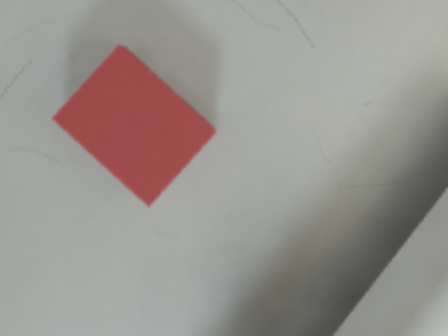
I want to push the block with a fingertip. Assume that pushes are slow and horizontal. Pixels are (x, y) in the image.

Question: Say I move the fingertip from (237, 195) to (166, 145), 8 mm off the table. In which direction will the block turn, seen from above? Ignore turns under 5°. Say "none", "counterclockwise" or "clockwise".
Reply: none
